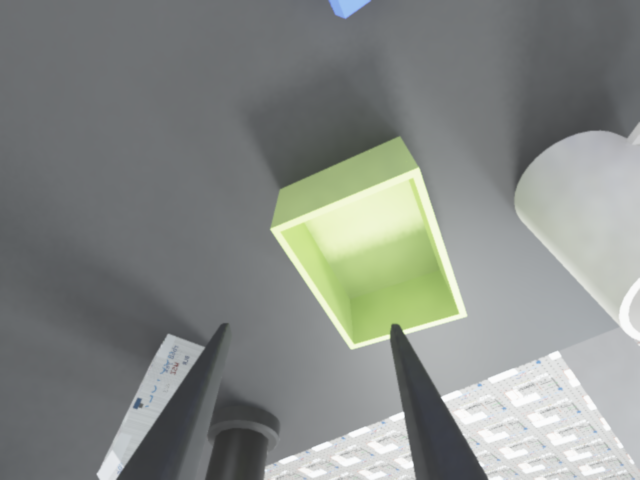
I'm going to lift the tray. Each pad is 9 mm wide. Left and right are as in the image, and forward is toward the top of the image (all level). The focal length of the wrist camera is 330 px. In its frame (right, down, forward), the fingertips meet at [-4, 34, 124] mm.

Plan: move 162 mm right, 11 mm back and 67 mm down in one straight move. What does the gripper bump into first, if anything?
The mug

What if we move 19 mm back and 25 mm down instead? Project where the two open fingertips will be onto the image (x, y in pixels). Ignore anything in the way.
[249, 314] and [376, 314]

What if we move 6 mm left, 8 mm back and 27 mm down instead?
[233, 292] and [365, 293]

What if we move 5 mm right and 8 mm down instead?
[247, 314] and [400, 314]

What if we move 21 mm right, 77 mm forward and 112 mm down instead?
[297, 61] and [413, 60]
